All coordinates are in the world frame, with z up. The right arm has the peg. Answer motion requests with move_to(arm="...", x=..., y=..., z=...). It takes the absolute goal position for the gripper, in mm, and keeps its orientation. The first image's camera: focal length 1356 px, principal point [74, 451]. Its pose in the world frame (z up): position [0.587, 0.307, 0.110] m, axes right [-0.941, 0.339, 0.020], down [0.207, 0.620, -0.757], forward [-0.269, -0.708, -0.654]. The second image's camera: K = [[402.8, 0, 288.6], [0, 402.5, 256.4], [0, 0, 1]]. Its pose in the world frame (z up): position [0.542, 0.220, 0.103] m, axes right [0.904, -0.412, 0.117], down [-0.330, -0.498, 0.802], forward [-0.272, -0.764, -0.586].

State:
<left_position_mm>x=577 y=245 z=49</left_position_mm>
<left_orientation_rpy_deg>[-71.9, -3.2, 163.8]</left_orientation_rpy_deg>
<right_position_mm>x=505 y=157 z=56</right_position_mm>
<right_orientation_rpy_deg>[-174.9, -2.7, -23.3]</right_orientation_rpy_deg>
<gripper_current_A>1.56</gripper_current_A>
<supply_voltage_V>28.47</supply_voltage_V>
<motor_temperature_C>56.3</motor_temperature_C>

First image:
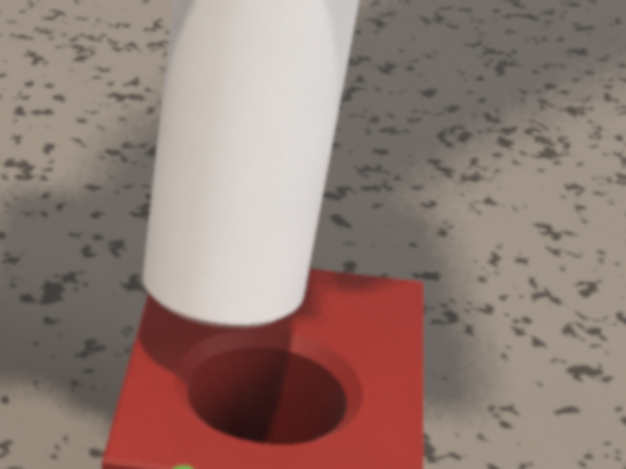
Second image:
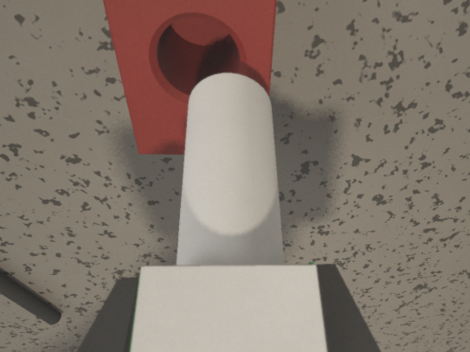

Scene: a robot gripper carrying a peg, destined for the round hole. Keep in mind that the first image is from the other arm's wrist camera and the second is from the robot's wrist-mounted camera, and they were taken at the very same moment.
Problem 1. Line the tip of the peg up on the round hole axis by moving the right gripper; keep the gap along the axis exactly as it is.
move_to(arm="right", x=501, y=167, z=56)
